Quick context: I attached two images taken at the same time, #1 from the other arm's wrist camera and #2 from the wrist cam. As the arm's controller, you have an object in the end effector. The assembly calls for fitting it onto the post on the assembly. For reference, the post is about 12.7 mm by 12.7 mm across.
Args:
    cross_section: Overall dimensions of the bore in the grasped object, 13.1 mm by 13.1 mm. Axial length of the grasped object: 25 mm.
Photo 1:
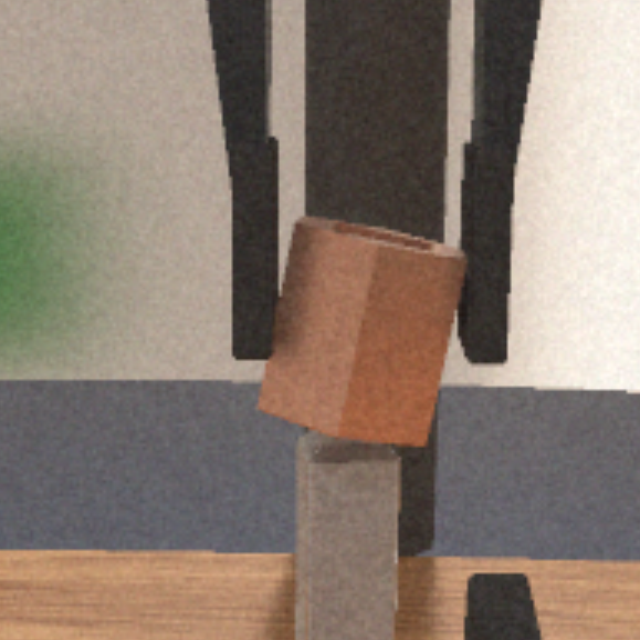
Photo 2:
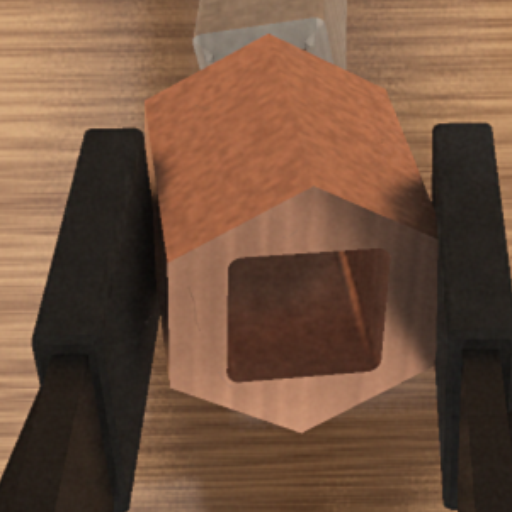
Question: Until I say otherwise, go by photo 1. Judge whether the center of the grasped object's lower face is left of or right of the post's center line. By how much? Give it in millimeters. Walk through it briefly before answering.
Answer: Leading end at (344, 418), post at (348, 435)
Gap along the axis ≈ 3.5 mm
Pushed straight on, it lands at (344, 444)
Its miss has a component of 3.8 px left
Scale that way ≈ 7.34 px/mm
Offset = 3.8 / 7.34 = 0.5 mm
=> 0.5 mm left

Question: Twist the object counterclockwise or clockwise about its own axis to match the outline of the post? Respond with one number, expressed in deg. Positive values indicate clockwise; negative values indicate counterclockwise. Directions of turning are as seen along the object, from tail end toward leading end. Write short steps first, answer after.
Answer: Across its leading end, its midline runs from (263, 400) to (426, 437)
Matched to the post, that would run from (262, 404) to (424, 433)
So it's rolled about 13° clockwise
=> -13

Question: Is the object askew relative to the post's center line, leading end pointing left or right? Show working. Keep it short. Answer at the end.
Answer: Leading end at (344, 418)
20 mm back along its center line: (375, 273)
If it were straight, that would be at (347, 271)
The difference has a component of 28.8 px right
At about 7.63 px/mm, that's 28.8 / 7.63 = 3.8 mm
Its tail end leans asin(3.8 / 20) = 11° that way, so its leading end points left
=> left

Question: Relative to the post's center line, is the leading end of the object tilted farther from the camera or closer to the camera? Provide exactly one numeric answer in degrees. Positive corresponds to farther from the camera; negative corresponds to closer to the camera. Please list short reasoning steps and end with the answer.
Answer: If it were straight, the object would be seen about 76° from end-on
It's seen about 78° from end-on
Its tail end leans 78 - 76 = 2° farther from the camera, so its leading end points closer to the camera
=> -2

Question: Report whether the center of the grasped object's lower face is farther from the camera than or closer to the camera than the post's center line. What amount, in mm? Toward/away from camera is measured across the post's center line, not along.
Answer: 4.4 mm closer

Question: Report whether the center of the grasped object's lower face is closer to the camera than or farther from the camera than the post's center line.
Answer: closer
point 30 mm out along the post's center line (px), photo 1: (351, 218)
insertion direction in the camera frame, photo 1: [0.00, 0.93, 0.38]
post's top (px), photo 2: (269, 93)
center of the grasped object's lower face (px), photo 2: (264, 152)
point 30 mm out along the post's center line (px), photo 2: (251, 300)
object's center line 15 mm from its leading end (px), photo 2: (288, 244)
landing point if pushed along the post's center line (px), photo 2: (266, 131)
